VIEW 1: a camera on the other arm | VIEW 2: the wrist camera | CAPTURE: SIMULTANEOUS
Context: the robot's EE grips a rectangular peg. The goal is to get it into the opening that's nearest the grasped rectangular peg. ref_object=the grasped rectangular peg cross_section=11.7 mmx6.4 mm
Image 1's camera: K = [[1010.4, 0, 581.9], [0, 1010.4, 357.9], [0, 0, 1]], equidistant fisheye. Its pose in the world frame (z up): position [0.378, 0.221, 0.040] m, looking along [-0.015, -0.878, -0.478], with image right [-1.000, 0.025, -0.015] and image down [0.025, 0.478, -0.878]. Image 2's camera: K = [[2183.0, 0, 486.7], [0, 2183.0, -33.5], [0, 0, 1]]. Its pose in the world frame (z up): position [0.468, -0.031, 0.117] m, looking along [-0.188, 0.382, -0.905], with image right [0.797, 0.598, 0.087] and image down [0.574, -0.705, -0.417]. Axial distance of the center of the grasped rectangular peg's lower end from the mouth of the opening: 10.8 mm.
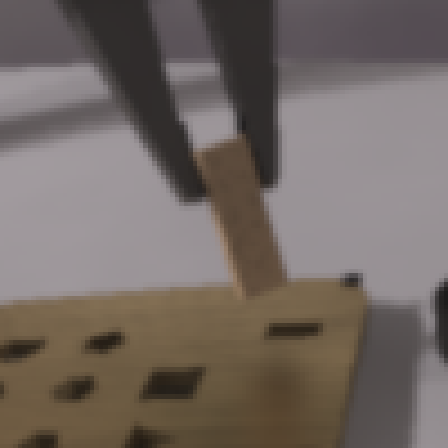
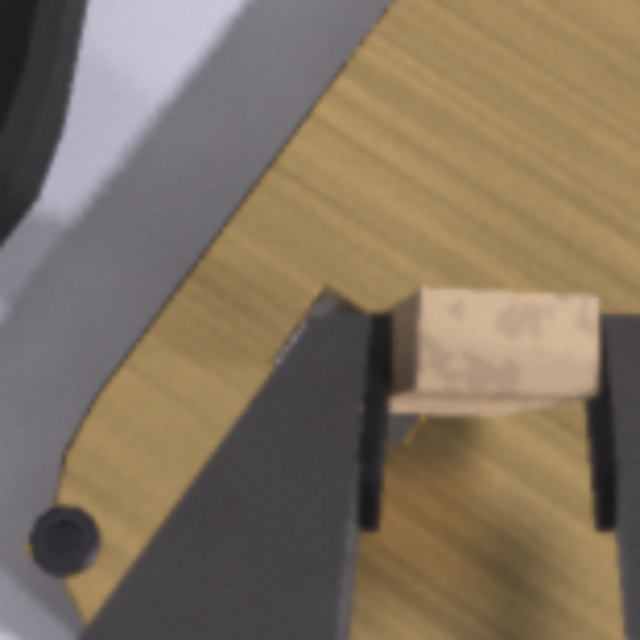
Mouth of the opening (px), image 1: (293, 329)
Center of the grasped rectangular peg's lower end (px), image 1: (263, 290)
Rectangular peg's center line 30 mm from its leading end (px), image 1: (226, 169)
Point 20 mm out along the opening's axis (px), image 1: (281, 252)
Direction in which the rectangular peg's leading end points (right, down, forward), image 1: [0.20, 0.90, 0.38]
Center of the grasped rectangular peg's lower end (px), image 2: (426, 373)
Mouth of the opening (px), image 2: (362, 364)
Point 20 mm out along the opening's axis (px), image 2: (371, 299)
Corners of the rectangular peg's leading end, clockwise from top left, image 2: (355, 329), (499, 336), (496, 416), (351, 410)
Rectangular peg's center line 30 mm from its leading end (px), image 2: (492, 348)
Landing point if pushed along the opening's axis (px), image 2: (418, 404)
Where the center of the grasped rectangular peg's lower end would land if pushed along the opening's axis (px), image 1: (270, 330)
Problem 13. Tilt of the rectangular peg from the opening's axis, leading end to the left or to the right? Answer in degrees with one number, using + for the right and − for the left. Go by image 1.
8
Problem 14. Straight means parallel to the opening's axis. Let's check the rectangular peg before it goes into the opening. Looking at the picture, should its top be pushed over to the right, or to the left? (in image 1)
Right
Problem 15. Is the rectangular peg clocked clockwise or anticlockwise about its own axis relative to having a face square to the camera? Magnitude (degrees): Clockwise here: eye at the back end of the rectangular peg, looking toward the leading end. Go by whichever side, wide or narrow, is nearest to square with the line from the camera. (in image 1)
Can't tell exactly from this view: probably between 16 degrees clockwise and 27 degrees anticlockwise. I'd look again from closer, or from another side.
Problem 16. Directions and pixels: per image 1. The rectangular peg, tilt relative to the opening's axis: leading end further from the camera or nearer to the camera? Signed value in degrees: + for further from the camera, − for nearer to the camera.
-9
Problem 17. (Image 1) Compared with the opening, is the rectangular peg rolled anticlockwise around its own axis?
Yes
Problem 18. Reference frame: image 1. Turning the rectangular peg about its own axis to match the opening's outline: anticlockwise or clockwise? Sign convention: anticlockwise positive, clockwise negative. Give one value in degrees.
-33
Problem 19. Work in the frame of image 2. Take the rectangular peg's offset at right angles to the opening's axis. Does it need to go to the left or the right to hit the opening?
left
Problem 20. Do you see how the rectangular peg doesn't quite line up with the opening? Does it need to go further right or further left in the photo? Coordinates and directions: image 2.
It needs to go further left.
